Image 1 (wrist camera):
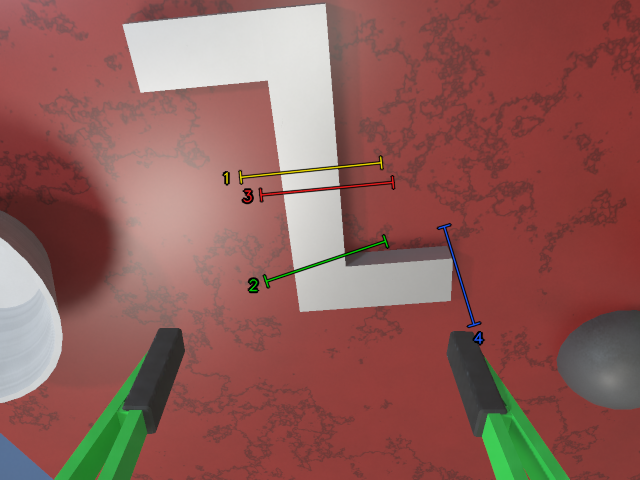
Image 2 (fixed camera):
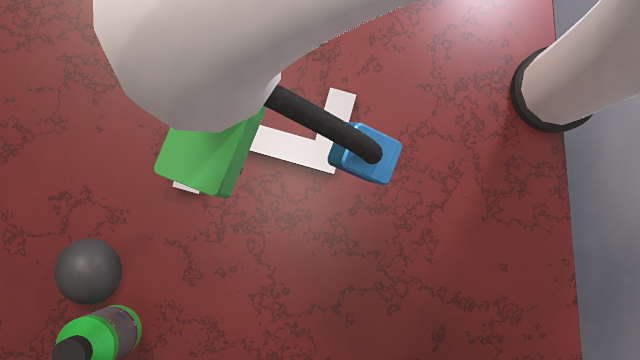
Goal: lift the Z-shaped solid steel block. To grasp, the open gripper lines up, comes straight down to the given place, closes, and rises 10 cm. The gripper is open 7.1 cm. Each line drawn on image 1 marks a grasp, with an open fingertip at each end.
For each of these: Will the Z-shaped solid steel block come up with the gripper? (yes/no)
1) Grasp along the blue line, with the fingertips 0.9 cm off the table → no
